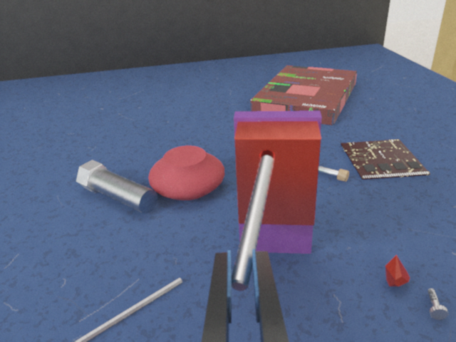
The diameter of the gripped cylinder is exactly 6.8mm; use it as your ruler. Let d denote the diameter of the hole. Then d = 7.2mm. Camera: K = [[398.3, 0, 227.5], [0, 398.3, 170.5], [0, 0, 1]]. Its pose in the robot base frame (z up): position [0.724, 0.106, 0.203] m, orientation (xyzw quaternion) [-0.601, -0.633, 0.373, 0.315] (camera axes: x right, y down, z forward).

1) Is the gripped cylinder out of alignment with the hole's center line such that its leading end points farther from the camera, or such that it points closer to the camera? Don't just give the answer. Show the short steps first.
Leading end at [267, 160]
50 mm back along its center line: [249, 238]
If it were straight, that would be at [265, 225]
The difference has a component of 15.5 px farther from the camera
At about 1.96 px/mm, that's 15.5 / 1.96 = 7.9 mm
Its tail end leans asin(7.9 / 50) = 9° that way, so its leading end points closer to the camera
Answer: closer
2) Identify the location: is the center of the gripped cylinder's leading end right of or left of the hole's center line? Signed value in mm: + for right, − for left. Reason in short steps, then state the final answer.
Leading end at [267, 160], hole at [267, 156]
Gap along the axis ≈ 23.6 mm
Pushed straight in, it lands at [268, 138]
Its miss has a component of 0.2 px right
Scale that way ≈ 1.83 px/mm
Offset = 0.2 / 1.83 = 0.1 mm
Answer: 0.1
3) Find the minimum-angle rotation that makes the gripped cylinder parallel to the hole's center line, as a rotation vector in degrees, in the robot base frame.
[0, -9, 7]
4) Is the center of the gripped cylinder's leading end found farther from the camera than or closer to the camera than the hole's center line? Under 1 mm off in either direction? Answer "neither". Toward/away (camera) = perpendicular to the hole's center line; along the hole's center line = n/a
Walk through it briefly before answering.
Leading end at [267, 160], hole at [267, 156]
Gap along the axis ≈ 23.6 mm
Pushed straight in, it lands at [268, 138]
Its miss has a component of 18.1 px closer to the camera
Scale that way ≈ 1.61 px/mm
Offset = 18.1 / 1.61 = 11.2 mm
Answer: closer
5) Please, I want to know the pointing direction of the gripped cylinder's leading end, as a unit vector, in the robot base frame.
[-0.98, 0.15, 0.16]
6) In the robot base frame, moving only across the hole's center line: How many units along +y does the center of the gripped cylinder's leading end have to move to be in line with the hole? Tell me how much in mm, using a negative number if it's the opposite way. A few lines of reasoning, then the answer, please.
Move right ≈ -0.1 mm, along [0.02, 1.00, -0.03]
Move farther from the camera ≈ 11.3 mm, along [0.00, -0.03, -1.00]
y: -0.1 × 1.0 + 11.3 × -0.03 = -0.4 mm
Answer: -0.4
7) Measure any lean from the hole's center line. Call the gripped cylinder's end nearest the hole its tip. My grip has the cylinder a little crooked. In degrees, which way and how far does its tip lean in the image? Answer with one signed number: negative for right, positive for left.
-7°
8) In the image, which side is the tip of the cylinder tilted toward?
Right
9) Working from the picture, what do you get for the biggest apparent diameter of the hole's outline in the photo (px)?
13
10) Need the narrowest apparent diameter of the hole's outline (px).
11
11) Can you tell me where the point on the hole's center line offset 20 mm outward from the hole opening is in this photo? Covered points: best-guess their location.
[266, 175]
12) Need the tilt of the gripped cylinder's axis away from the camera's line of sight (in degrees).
40
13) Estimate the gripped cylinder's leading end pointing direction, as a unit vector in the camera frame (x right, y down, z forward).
[0.21, -0.65, 0.73]
